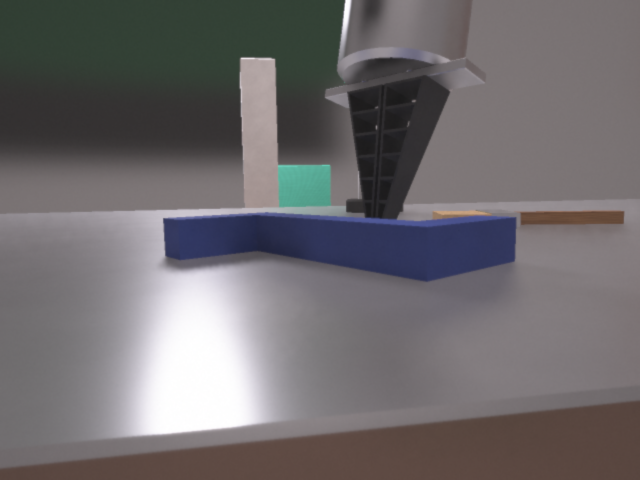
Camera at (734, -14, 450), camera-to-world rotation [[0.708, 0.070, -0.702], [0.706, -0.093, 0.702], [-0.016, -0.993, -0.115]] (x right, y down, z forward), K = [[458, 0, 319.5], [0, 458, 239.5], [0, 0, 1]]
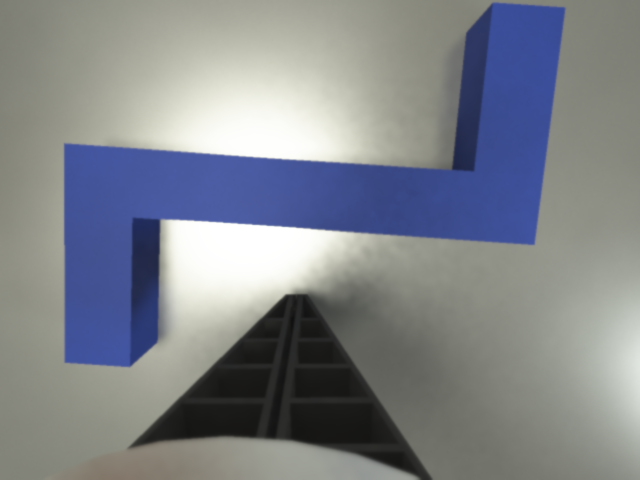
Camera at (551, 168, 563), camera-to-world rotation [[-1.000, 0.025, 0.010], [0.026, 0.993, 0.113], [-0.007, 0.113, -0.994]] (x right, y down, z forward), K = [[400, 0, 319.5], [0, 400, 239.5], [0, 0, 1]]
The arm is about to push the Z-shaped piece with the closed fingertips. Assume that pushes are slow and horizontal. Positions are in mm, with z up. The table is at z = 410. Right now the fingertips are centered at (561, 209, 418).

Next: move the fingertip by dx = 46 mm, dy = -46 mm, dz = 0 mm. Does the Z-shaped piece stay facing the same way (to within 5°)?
No
